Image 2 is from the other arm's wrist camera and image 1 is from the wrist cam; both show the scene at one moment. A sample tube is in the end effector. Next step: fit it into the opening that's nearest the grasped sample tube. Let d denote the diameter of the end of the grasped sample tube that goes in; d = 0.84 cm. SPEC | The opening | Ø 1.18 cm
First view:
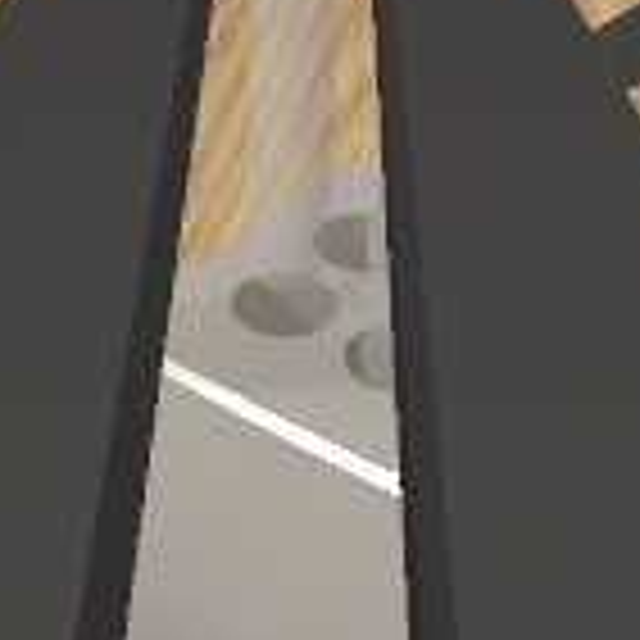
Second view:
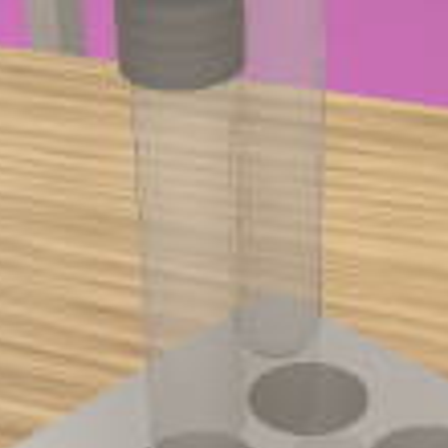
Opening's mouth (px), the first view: (284, 303)
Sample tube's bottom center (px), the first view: (283, 282)
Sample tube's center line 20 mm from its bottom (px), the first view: (289, 126)
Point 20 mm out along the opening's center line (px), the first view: (290, 155)
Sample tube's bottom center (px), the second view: (276, 349)
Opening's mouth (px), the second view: (308, 397)
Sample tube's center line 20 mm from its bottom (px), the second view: (275, 165)
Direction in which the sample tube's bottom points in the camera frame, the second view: [0.05, 0.79, 0.61]
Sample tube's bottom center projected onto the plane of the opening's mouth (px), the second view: (276, 394)
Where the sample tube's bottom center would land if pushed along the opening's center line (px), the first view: (282, 321)
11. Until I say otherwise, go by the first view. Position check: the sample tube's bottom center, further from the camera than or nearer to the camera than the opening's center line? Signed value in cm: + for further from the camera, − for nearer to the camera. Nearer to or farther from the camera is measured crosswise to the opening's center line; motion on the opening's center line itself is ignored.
-0.31
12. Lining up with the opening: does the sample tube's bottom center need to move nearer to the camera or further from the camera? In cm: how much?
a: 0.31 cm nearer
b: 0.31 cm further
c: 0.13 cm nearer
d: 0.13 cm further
b
